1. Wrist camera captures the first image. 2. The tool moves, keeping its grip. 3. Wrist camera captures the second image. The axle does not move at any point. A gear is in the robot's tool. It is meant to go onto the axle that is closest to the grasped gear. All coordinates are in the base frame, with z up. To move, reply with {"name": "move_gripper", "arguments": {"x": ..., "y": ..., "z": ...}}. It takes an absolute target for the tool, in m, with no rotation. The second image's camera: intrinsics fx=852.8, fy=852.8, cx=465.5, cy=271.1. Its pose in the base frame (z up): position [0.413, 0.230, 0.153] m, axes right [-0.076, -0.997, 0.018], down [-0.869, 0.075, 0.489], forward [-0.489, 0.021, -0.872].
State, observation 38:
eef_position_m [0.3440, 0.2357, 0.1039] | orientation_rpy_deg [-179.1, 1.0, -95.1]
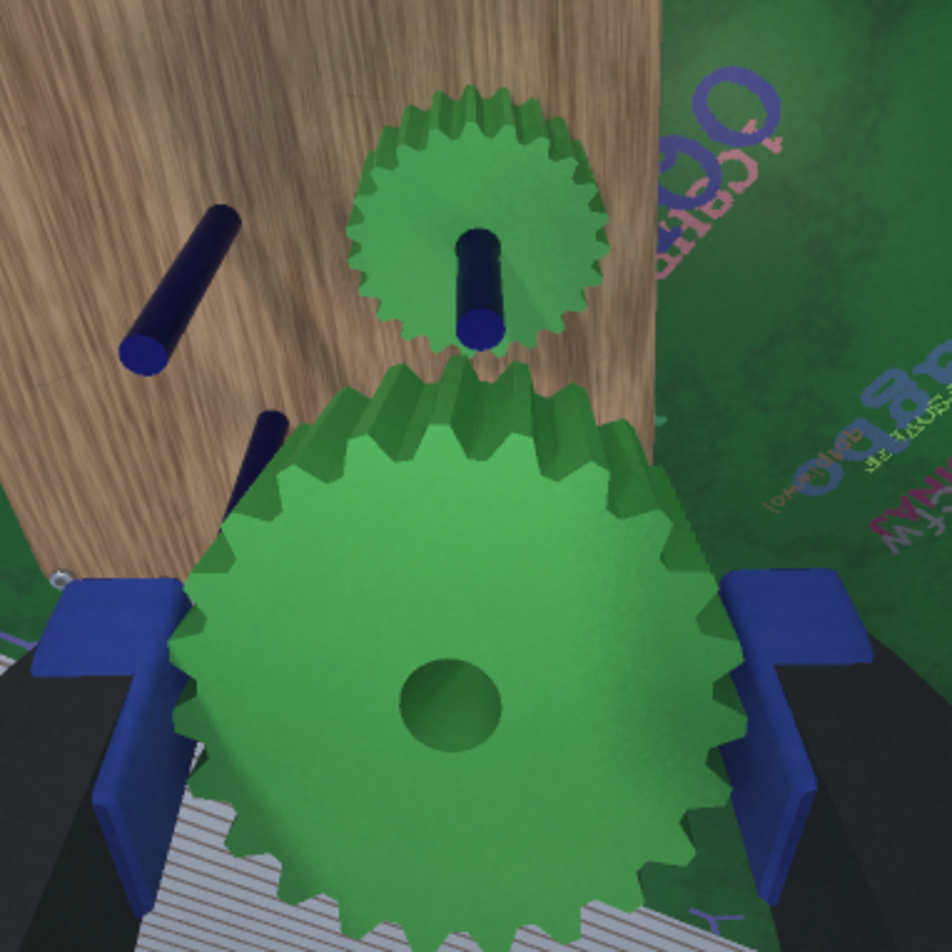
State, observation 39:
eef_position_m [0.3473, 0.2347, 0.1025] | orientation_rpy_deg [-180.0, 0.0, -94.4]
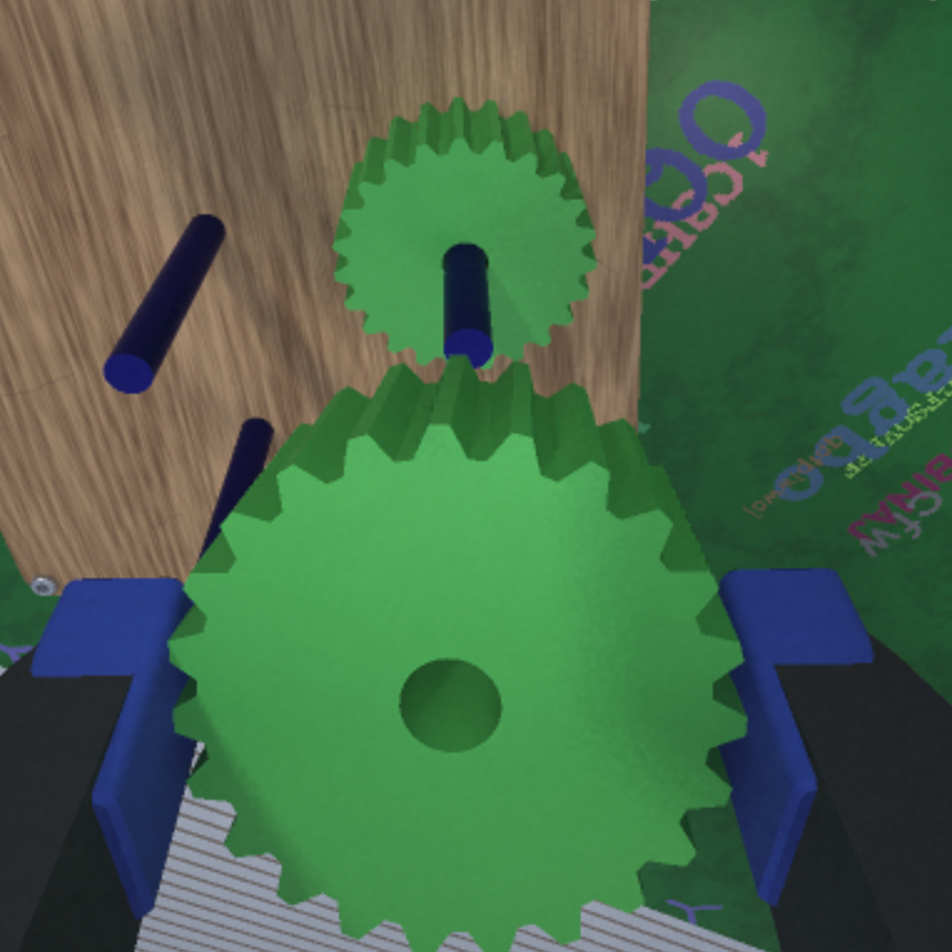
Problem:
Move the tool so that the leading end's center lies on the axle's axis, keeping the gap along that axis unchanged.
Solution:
{"name": "move_gripper", "arguments": {"x": 0.3461, "y": 0.2337, "z": 0.1025}}
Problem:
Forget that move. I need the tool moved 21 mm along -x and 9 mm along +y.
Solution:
{"name": "move_gripper", "arguments": {"x": 0.3263, "y": 0.2437, "z": 0.1025}}
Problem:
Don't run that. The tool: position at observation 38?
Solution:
[0.3440, 0.2357, 0.1039]
